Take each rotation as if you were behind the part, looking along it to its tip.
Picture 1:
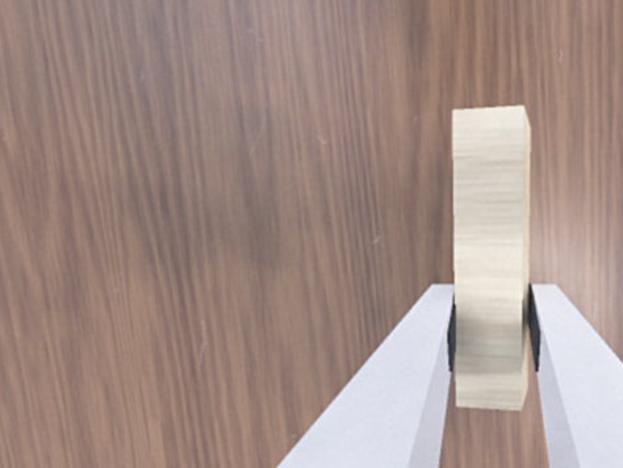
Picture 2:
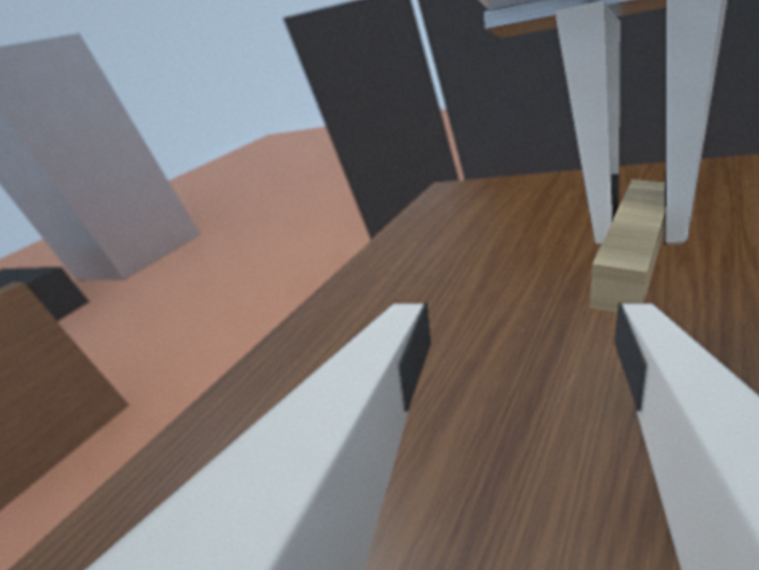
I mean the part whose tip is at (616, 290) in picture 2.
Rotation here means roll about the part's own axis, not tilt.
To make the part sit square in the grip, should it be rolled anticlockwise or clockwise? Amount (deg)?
10° clockwise
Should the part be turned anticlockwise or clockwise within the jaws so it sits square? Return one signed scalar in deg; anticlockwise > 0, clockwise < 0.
-10
